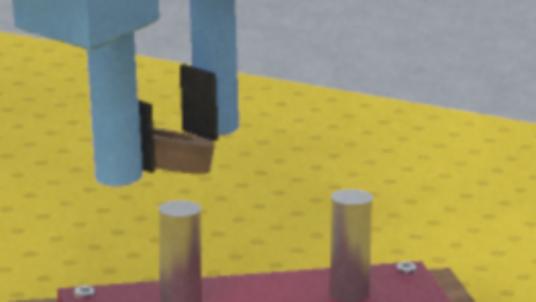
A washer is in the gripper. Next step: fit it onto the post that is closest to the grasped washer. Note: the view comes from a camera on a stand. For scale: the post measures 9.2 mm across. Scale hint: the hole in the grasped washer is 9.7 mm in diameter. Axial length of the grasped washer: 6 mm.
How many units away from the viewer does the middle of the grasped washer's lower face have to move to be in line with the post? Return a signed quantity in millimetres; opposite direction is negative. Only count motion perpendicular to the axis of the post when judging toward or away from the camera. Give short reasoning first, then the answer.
Leading end at (166, 164), post at (179, 208)
Gap along the axis ≈ 14.3 mm
Pushed straight on, it lands at (166, 228)
Its miss has a component of 20.0 px toward the viewer
Scale that way ≈ 1.72 px/mm
Offset = 20.0 / 1.72 = 11.6 mm
Final answer: 11.6

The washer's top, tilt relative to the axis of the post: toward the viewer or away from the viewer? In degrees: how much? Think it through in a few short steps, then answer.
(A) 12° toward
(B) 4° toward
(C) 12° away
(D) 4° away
If it were straight, the washer would be seen about 70° from end-on
It's seen about 82° from end-on
Its top leans 82 - 70 = 12° away from the viewer, so its leading end points toward the viewer
Final answer: C

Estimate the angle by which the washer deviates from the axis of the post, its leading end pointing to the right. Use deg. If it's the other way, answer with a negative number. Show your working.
Leading end at (166, 164)
10 mm back along its center line: (174, 117)
If it were straight, that would be at (165, 118)
The difference has a component of 9.1 px to the right
At about 4.87 px/mm, that's 9.1 / 4.87 = 1.9 mm
Its top leans asin(1.9 / 10) = 11° that way, so its leading end points to the left
Final answer: -11

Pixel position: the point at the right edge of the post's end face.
(201, 208)

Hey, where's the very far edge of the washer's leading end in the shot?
(164, 158)

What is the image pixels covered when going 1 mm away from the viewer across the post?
1.7

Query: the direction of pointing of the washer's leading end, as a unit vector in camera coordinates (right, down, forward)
[-0.20, 0.97, 0.15]
